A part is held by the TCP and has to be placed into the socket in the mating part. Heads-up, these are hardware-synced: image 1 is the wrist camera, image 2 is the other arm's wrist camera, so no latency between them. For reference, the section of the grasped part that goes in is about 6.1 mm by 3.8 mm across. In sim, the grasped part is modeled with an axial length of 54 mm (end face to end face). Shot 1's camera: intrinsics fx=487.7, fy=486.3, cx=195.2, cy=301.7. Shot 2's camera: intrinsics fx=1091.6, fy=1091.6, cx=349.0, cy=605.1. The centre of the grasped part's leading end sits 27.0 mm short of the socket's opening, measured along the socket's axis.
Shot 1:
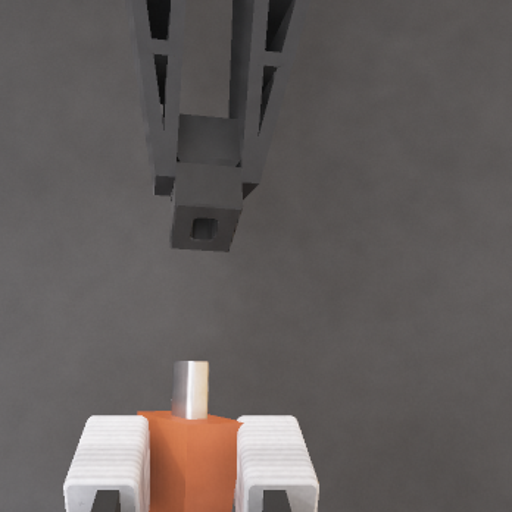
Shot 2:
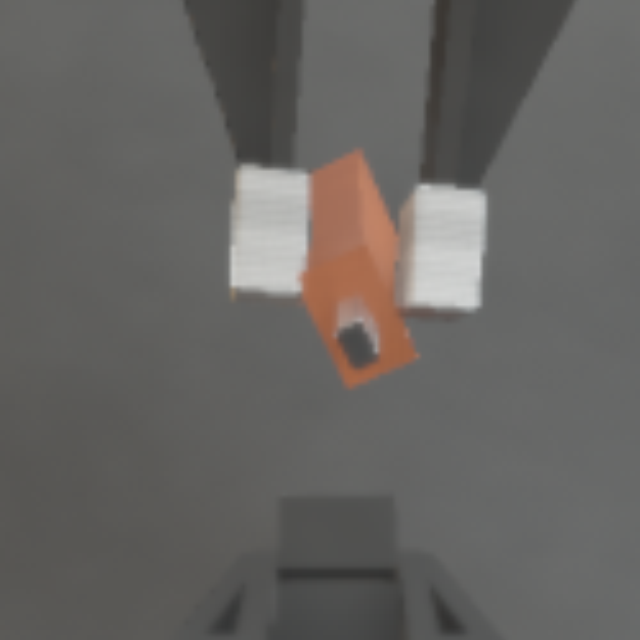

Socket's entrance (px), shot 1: [204, 230]
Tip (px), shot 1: [191, 361]
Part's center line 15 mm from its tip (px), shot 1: [187, 458]
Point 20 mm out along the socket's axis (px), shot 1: [205, 326]
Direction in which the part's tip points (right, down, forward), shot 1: [0.04, -0.99, 0.12]
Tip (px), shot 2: [357, 346]
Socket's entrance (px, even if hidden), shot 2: [337, 533]
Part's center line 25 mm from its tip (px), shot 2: [355, 274]
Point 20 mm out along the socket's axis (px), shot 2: [337, 398]
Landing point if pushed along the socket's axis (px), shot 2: [360, 523]
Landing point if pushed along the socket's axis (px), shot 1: [191, 223]
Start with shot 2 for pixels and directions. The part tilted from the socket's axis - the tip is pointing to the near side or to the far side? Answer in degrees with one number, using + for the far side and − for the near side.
-21
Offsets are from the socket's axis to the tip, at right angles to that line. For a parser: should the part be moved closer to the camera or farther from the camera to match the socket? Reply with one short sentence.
It should be moved farther from the camera.
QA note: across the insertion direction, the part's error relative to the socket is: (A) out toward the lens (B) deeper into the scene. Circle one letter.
A
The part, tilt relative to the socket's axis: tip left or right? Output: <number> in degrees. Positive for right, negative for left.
0
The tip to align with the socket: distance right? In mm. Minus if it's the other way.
-2.5
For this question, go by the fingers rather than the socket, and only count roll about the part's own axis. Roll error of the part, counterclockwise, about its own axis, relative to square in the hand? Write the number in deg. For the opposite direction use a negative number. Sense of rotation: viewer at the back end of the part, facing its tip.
-31
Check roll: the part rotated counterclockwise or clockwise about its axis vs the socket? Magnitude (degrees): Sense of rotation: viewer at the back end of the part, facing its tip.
Clockwise, 25°
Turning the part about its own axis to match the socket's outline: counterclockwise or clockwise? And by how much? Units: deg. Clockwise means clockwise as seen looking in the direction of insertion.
Counterclockwise, 25°
